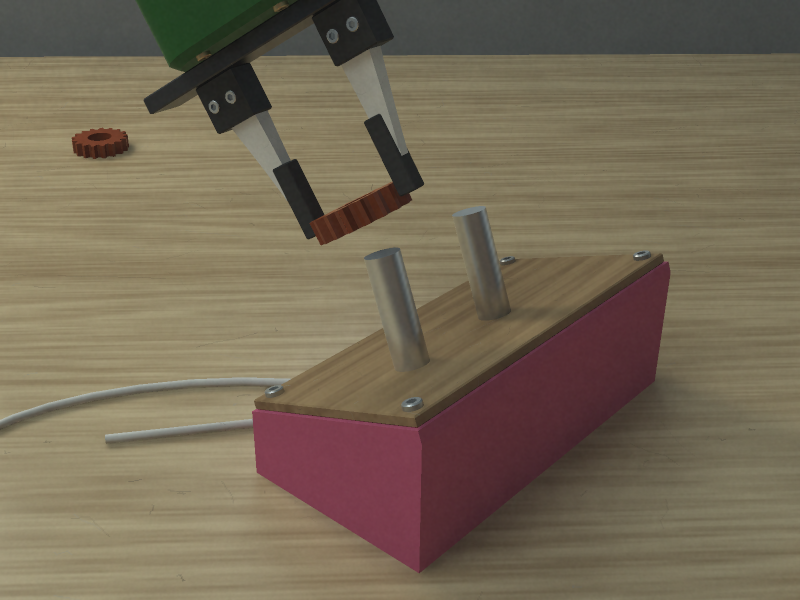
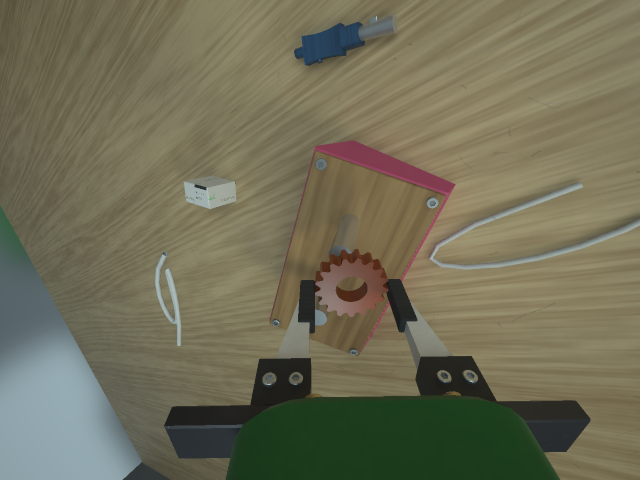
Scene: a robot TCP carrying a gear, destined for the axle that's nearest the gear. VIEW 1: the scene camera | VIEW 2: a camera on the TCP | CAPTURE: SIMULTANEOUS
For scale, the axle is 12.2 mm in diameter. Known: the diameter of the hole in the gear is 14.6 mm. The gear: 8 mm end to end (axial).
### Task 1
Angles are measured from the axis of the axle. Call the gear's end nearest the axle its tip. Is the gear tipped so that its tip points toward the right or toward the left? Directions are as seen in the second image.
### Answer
Its tip points toward the left.
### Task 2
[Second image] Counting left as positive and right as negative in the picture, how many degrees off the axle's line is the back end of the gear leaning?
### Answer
-12.9°
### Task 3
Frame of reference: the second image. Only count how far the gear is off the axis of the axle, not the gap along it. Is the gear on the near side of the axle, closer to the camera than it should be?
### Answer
No
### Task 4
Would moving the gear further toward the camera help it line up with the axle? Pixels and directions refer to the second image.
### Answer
Yes
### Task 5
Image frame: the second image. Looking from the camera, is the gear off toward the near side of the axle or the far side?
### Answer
Far side
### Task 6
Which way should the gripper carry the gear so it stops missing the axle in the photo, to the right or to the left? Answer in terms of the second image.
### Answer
It should carry it to the left.
